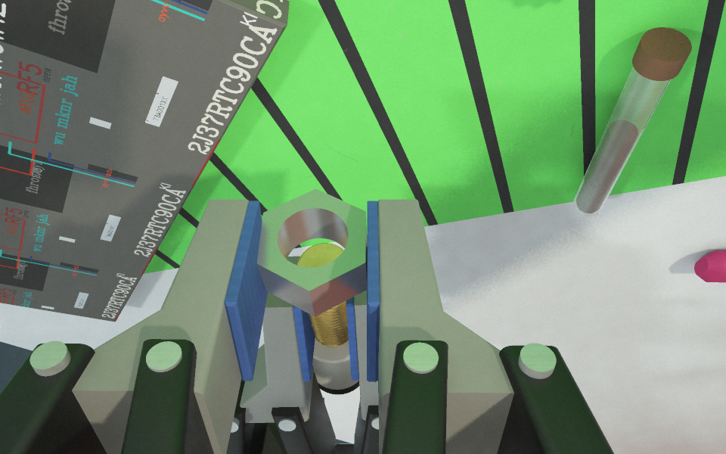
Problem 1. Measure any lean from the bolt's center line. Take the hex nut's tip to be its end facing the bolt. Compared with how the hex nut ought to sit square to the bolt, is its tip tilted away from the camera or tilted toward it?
Toward it
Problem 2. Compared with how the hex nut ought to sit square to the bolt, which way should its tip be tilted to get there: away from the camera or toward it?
Away from the camera
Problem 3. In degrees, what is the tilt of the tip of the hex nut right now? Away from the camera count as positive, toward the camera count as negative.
-7°
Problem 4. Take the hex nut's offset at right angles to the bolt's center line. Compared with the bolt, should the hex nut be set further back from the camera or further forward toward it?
Further back
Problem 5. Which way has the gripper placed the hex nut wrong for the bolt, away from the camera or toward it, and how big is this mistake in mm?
Toward the camera, 5.5 mm.
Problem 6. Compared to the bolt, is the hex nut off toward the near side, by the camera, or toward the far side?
Toward the near side, 5.5 mm.
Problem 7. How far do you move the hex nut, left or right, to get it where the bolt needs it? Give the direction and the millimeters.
1.3 mm right
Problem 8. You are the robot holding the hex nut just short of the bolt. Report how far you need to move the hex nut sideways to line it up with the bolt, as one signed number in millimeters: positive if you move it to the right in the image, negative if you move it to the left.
+1.3 mm
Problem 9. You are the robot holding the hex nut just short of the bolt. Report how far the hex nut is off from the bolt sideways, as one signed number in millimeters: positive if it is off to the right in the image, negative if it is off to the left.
-1.3 mm
